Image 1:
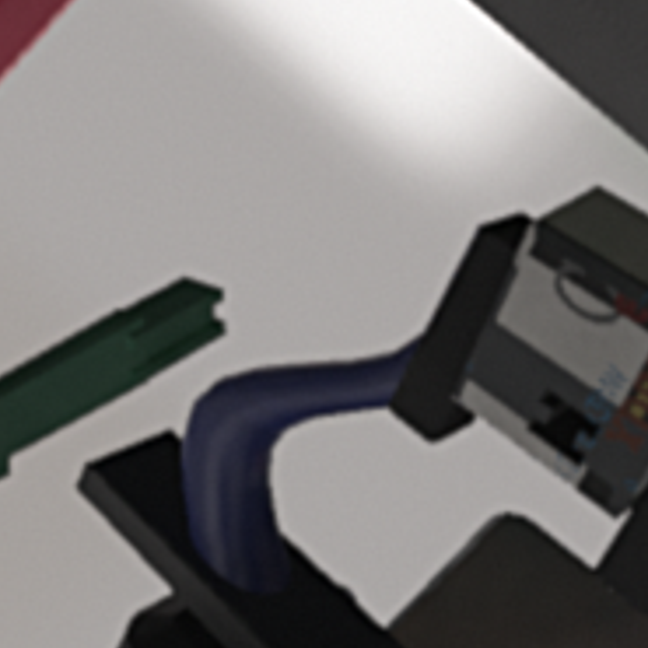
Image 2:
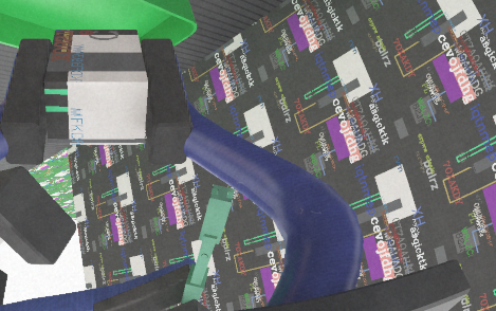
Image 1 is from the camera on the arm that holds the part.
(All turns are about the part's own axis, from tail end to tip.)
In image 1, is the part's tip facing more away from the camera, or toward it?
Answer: Away

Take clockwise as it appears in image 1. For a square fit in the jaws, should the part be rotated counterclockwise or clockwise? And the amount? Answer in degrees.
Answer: 21.6° clockwise
